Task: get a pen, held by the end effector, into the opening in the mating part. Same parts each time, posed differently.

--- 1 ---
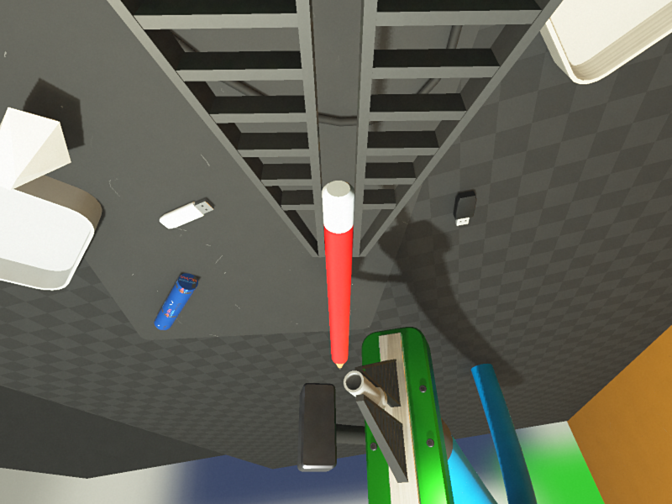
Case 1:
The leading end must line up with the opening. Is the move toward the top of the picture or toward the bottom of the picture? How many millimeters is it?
down, 0.2 mm

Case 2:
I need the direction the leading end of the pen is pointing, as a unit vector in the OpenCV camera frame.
[0.01, 0.59, 0.81]

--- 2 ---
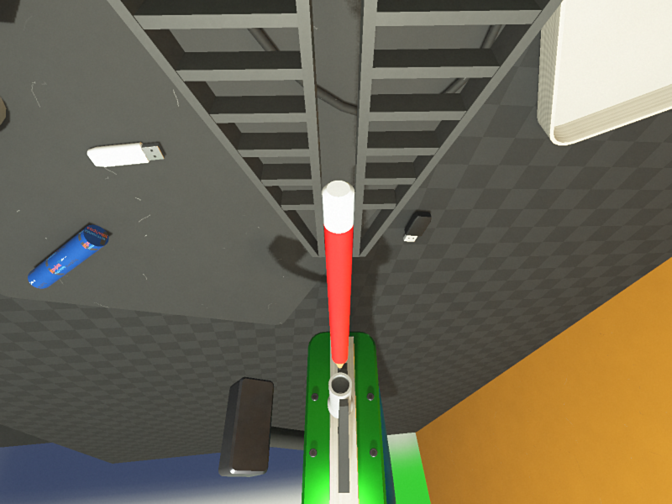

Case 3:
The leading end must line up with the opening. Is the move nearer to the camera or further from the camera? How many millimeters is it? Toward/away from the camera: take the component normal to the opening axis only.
nearer, 6.1 mm

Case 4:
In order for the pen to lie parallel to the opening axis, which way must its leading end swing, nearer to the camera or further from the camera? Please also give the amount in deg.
0 deg

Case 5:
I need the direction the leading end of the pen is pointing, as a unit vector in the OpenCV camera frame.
[0.01, 0.59, 0.81]

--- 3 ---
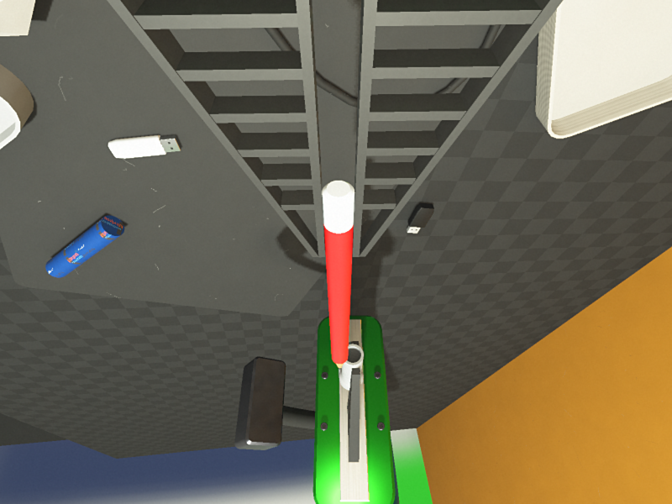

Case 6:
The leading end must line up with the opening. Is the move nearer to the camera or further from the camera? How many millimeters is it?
further, 10.6 mm

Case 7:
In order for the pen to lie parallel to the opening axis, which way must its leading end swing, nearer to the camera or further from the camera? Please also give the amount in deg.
0 deg

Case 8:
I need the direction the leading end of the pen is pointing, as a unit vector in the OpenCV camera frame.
[0.01, 0.59, 0.81]

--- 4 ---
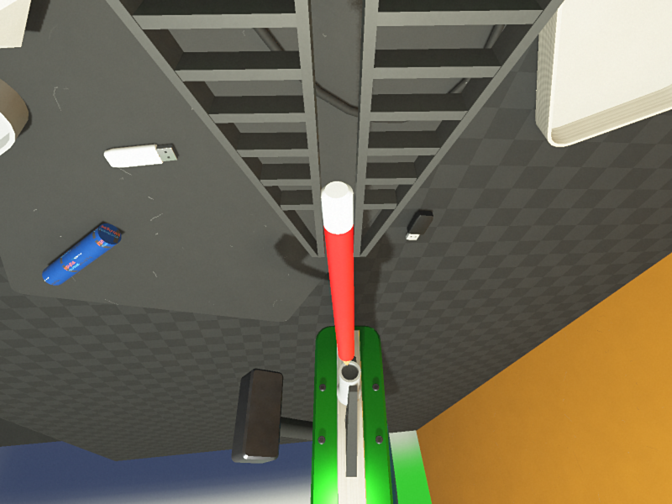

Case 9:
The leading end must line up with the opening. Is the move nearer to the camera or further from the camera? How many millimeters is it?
further, 1.1 mm

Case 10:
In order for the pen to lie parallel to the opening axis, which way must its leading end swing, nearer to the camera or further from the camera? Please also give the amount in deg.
nearer, 1 deg

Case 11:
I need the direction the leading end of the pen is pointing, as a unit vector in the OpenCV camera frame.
[0.04, 0.57, 0.82]

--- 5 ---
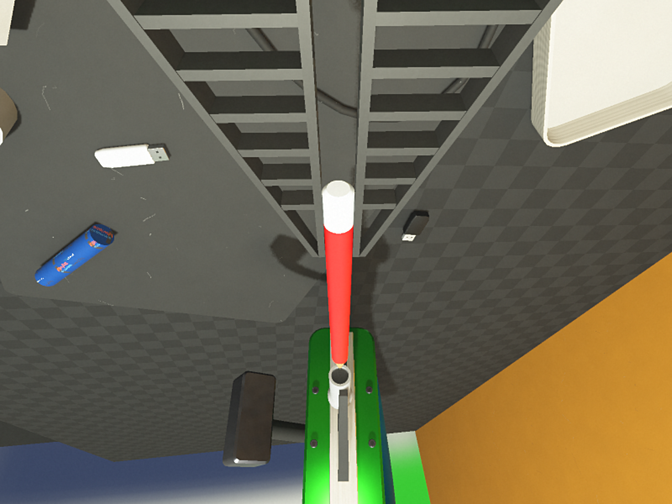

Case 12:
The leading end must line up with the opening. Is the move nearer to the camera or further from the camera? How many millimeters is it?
0.0 mm

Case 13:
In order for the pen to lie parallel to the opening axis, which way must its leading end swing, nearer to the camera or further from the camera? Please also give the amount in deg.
0 deg

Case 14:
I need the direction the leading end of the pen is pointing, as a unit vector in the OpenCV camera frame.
[0.01, 0.59, 0.81]

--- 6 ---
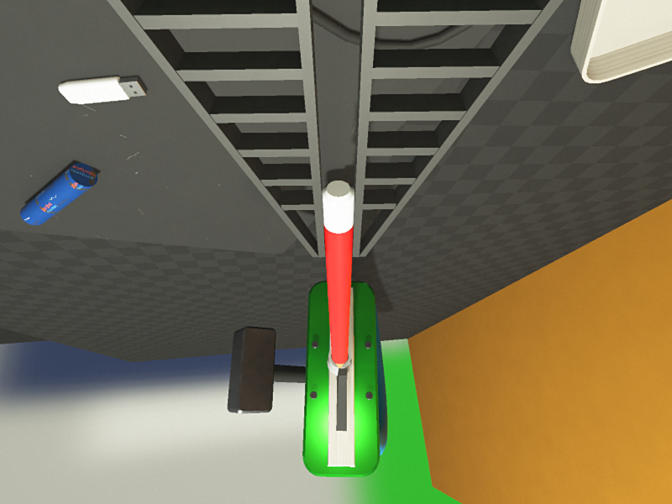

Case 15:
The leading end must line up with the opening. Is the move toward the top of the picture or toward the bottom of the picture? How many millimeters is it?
up, 6.2 mm

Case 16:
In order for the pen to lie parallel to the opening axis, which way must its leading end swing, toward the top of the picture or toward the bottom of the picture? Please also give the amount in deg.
up, 14 deg

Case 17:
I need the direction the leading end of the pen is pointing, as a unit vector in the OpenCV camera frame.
[0.01, 0.59, 0.81]

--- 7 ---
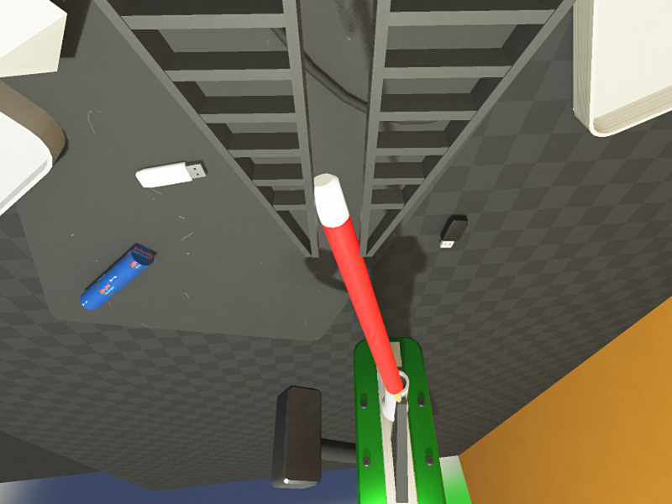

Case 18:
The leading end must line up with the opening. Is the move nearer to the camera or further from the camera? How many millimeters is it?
further, 10.1 mm

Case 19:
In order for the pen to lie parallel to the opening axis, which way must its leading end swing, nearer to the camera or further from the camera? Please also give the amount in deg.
further, 5 deg

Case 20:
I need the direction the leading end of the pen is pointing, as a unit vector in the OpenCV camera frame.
[0.26, 0.70, 0.67]

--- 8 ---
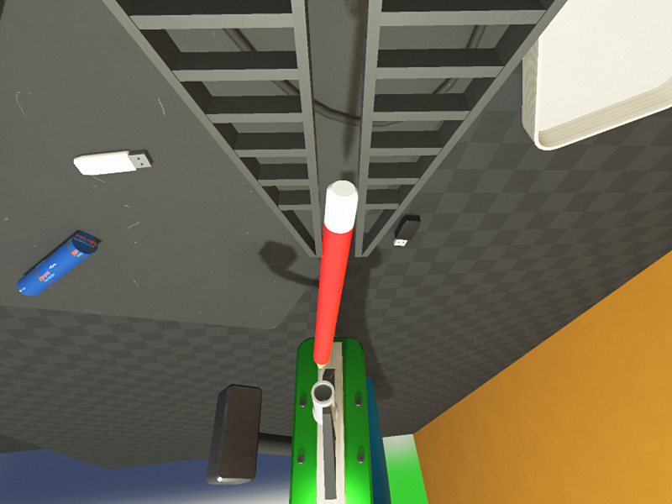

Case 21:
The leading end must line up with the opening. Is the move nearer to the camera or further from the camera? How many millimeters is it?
nearer, 8.5 mm

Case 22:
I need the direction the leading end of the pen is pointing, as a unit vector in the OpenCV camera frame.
[-0.08, 0.59, 0.81]
